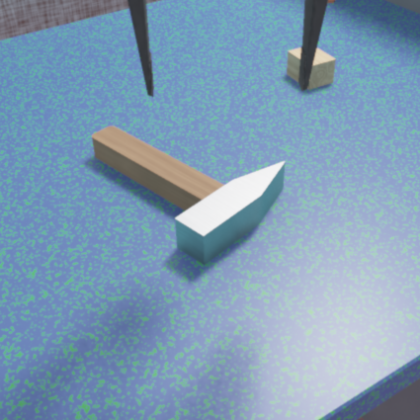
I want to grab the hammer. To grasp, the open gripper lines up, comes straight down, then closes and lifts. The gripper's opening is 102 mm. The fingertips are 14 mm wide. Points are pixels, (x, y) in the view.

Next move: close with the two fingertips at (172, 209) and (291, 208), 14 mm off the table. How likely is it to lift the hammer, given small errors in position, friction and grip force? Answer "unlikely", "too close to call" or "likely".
too close to call
